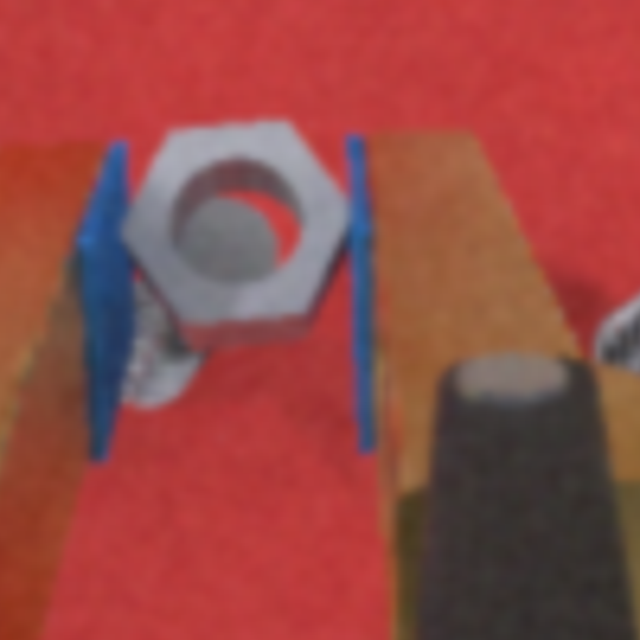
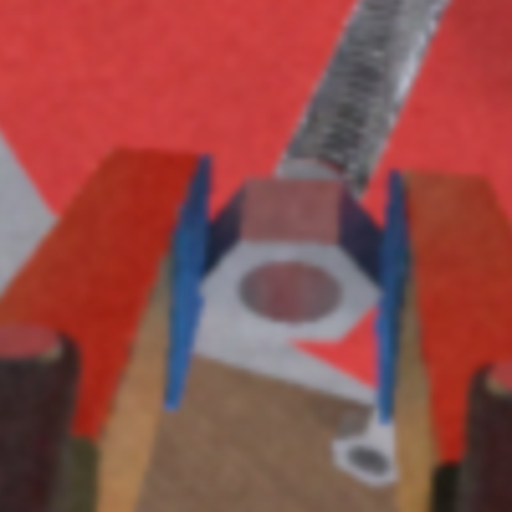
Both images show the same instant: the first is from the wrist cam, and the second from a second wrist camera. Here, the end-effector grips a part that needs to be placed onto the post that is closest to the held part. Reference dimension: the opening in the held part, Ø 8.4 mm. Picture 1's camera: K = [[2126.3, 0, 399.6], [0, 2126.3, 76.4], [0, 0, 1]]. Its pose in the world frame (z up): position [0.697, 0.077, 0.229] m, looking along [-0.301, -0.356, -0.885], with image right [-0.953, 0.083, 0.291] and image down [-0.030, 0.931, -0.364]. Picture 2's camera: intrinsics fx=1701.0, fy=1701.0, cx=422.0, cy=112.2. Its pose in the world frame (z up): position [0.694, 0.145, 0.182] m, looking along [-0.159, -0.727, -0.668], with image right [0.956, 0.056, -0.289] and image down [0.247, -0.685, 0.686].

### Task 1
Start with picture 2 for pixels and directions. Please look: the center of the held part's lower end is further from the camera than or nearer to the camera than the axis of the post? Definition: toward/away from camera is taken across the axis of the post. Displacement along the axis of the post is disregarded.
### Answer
nearer

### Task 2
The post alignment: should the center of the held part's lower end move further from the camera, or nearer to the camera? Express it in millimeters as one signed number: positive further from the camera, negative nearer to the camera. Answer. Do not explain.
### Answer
+2

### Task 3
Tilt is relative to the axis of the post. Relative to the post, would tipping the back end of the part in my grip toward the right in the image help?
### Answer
No

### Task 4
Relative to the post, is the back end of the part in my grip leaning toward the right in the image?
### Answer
Yes
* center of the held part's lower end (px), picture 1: [241, 252]
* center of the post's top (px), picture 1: [226, 249]
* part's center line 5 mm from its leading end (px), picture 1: [238, 229]
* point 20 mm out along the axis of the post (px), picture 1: [298, 152]
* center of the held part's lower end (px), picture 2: [296, 226]
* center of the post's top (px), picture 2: [314, 193]
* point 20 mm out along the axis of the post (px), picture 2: [229, 379]
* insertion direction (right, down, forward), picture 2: [0.29, -0.69, 0.67]
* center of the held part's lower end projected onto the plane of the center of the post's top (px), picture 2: [317, 180]
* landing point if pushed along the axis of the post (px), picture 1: [224, 275]
